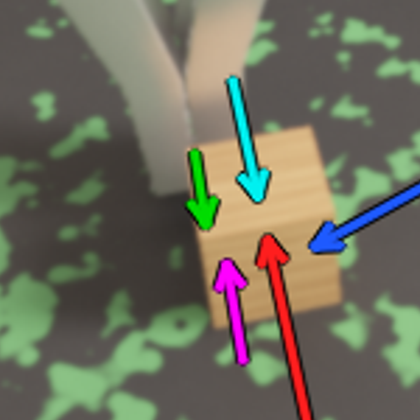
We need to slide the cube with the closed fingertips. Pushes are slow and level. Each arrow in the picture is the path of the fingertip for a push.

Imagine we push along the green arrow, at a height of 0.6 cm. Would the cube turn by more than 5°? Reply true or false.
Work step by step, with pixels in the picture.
The push goes from (194, 153) to (205, 224).
In the picture, it goes mostly down.
The center of mass is at (263, 225). Projected to the push's height, it's at (265, 244).
The push's line passes left of the center of mass.
Pushing down, left of the center of mass, turns it counterclockwise.
Answer: true
